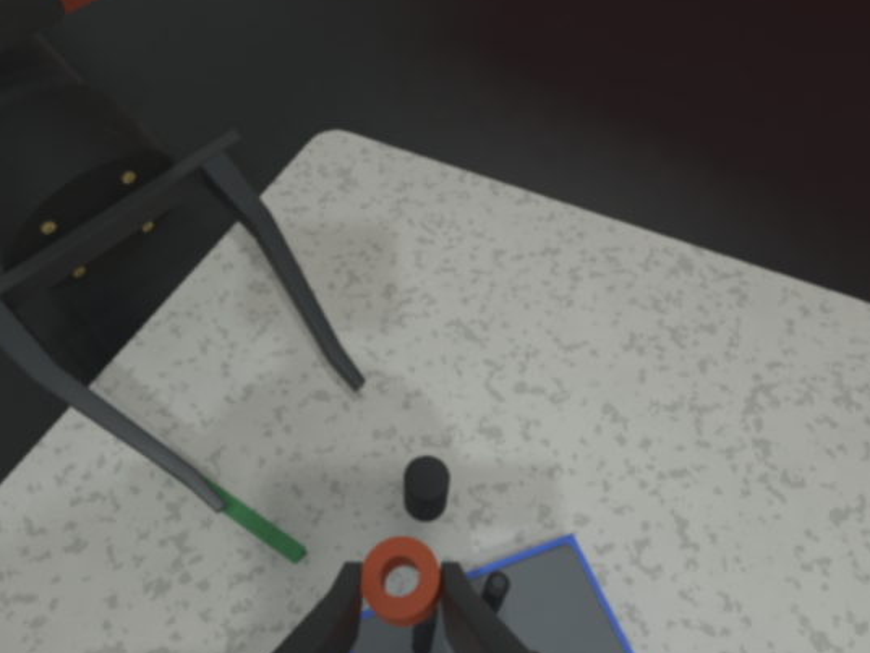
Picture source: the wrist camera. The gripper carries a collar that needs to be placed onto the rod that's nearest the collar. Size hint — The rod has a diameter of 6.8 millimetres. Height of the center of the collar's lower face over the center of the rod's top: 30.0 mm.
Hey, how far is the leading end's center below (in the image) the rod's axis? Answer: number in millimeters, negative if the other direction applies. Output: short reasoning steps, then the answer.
Leading end at (404, 585), rod at (426, 609)
Gap along the axis ≈ 30.0 mm
Pushed straight on, it lands at (403, 615)
Its miss has a component of 6.3 px toward the bottom of the picture
Scale that way ≈ 3.93 px/mm
Offset = 6.3 / 3.93 = 1.6 mm
=> +1.6

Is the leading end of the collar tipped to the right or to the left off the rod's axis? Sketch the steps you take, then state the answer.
Leading end at (404, 585)
10 mm back along its center line: (397, 571)
If it were straight, that would be at (404, 573)
The difference has a component of 7.3 px to the left
At about 4.46 px/mm, that's 7.3 / 4.46 = 1.6 mm
Its tail end leans asin(1.6 / 10) = 9° that way, so its leading end points to the right
=> right

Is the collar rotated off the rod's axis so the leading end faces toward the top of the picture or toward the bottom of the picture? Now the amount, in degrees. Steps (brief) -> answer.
Leading end at (404, 585)
10 mm back along its center line: (397, 571)
If it were straight, that would be at (404, 573)
The difference has a component of 2.5 px toward the top of the picture
At about 4.61 px/mm, that's 2.5 / 4.61 = 0.5 mm
Its tail end leans asin(0.5 / 10) = 3° that way, so its leading end points toward the bottom of the picture
=> 3 degrees down

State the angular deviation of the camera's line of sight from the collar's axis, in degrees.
20

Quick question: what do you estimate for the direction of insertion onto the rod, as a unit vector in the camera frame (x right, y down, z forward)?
[0.00, 0.60, 0.80]

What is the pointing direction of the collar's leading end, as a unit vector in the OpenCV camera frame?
[0.16, 0.63, 0.76]
